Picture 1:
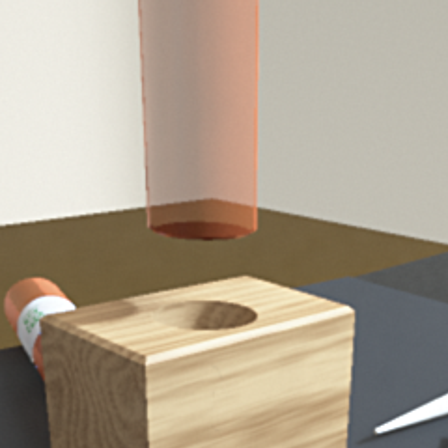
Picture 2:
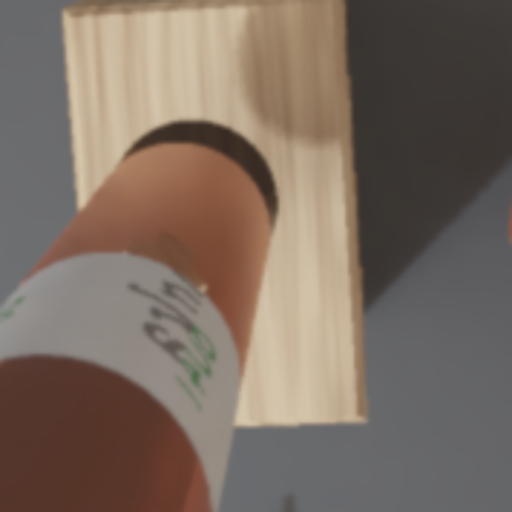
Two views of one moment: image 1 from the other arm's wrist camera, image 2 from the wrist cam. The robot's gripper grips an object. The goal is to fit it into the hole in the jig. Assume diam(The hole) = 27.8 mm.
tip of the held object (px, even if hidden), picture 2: [179, 232]
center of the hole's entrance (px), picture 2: [193, 203]
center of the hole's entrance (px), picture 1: [204, 314]
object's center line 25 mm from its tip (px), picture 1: [200, 124]

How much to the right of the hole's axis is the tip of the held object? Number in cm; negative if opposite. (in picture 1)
-0.03
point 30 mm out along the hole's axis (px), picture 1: [203, 196]
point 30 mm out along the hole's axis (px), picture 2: [172, 246]
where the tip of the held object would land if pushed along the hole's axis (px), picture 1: [203, 314]
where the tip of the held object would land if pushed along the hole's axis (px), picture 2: [194, 201]
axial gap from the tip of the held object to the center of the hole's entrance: 2.18 cm
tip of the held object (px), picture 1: [202, 230]
